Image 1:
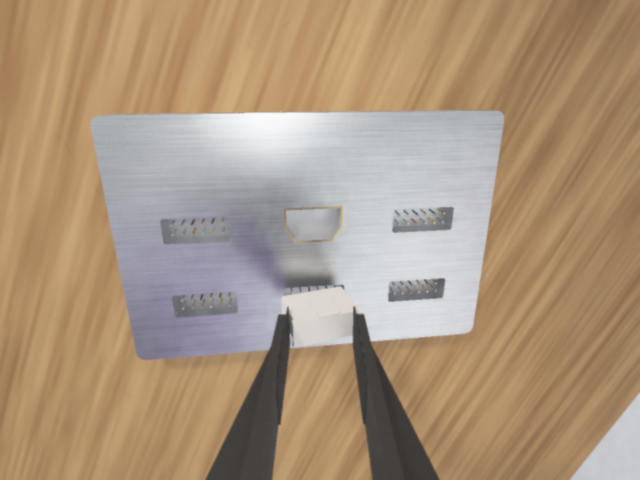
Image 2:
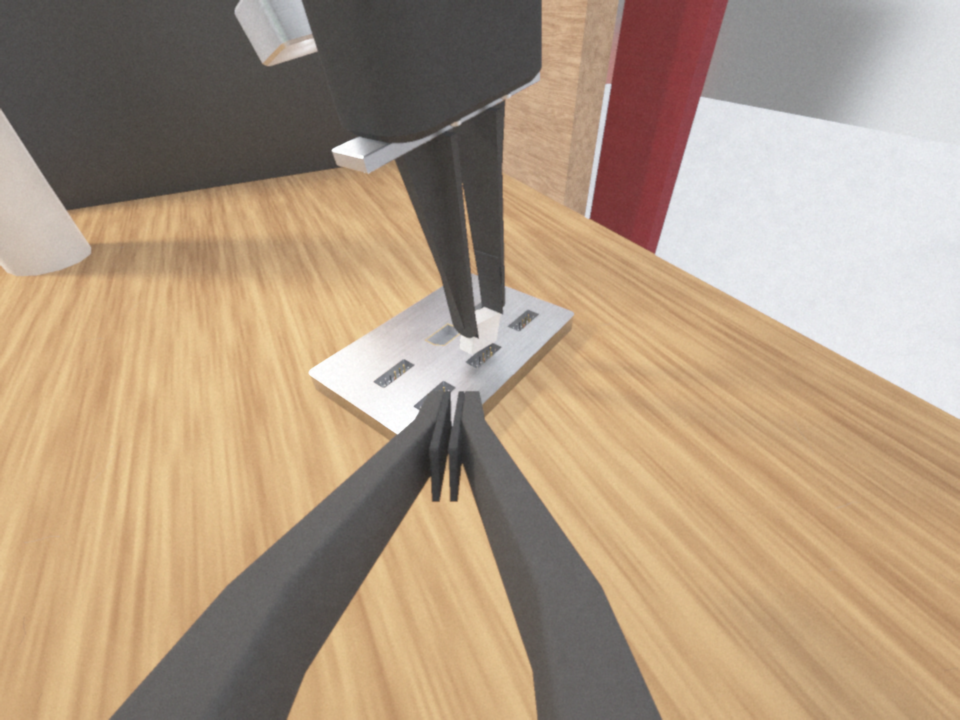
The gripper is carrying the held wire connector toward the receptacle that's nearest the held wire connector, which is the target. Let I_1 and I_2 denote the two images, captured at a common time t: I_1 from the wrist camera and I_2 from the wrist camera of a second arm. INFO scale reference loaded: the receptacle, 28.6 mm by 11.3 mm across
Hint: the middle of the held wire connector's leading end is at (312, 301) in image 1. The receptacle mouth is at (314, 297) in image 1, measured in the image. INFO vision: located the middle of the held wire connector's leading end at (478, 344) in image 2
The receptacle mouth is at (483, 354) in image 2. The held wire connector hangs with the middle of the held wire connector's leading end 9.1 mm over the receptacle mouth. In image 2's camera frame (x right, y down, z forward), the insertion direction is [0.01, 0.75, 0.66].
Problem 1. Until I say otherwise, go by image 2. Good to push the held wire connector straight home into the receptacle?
No. Swing the held wire connector's back end 8° left and 9° to the near side, pivoting on its leading end. Move the held wire connector 3 mm right. Then push it straight in.

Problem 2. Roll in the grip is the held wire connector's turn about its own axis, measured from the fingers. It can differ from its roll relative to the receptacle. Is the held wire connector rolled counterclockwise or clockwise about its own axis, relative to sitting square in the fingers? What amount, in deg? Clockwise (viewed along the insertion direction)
0°

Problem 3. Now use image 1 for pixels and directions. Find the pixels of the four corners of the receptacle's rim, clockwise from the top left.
(283, 288), (344, 284), (344, 305), (284, 309)

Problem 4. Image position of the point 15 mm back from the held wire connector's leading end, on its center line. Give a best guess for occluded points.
(323, 319)

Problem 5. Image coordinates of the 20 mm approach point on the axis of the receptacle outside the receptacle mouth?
(320, 319)

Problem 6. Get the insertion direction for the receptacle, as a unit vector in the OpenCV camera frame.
[-0.13, -0.35, 0.93]

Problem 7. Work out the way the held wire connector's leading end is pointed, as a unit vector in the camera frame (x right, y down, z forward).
[-0.33, -0.34, 0.88]

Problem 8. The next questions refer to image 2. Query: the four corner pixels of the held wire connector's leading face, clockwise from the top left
(459, 348), (484, 334), (497, 340), (472, 355)

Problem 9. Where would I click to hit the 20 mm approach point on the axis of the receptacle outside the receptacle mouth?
(483, 331)

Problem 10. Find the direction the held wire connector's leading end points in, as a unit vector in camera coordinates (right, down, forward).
[-0.12, 0.83, 0.54]

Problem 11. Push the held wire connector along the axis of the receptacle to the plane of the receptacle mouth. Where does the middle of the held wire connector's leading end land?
(478, 354)

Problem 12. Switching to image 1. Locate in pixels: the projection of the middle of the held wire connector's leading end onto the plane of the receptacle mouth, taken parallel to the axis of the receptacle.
(310, 292)
